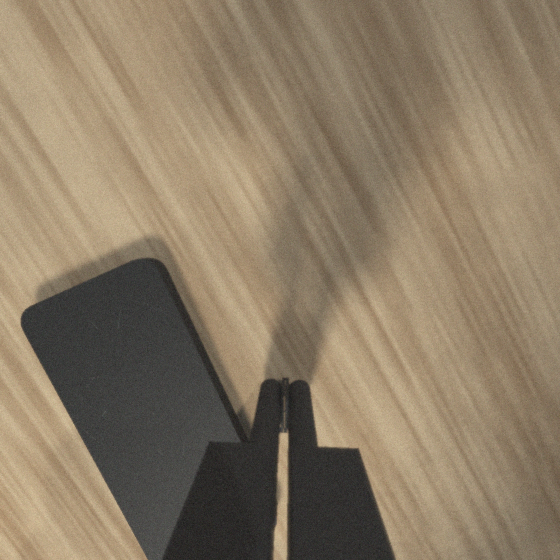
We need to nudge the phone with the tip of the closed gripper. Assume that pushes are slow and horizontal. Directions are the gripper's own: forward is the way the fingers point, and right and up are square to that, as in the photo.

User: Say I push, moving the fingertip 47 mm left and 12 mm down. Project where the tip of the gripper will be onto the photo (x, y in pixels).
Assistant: [185, 410]

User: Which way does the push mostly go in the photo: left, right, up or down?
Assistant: left

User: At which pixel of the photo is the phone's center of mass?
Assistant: [157, 419]

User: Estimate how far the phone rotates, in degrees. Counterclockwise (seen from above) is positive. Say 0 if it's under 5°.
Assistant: 0

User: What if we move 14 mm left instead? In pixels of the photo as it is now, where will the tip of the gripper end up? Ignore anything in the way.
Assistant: [254, 390]

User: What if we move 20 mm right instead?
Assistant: [328, 393]

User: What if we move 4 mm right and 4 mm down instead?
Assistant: [293, 399]
